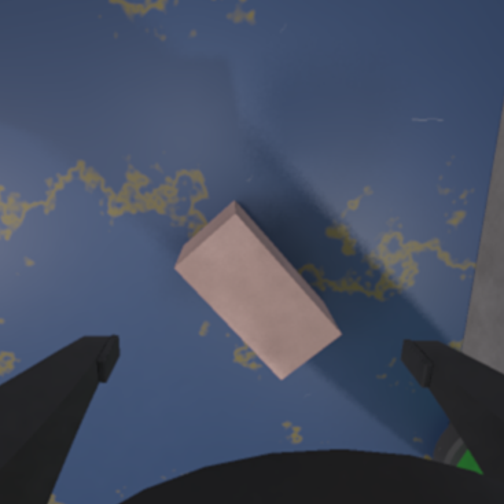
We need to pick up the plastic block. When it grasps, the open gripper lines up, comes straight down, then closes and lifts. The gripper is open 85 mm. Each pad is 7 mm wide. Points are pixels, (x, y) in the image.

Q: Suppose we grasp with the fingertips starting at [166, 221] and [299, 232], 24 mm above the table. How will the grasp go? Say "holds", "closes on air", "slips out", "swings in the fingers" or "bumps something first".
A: slips out
